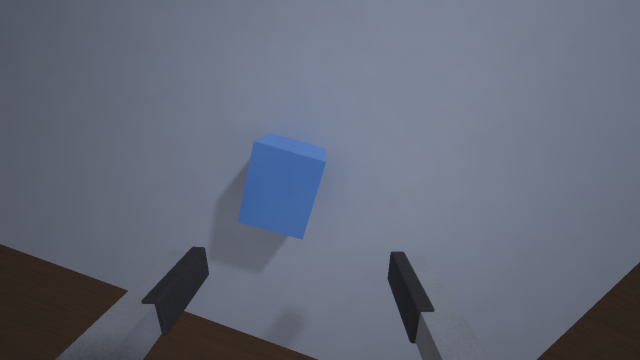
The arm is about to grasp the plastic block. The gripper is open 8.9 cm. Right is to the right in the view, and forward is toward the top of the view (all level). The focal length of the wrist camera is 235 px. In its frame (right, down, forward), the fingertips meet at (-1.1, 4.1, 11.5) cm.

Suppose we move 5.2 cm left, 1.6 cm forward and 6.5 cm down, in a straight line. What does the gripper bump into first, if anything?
The plastic block

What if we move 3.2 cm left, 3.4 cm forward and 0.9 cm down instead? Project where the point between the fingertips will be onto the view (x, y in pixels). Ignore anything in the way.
(231, 191)
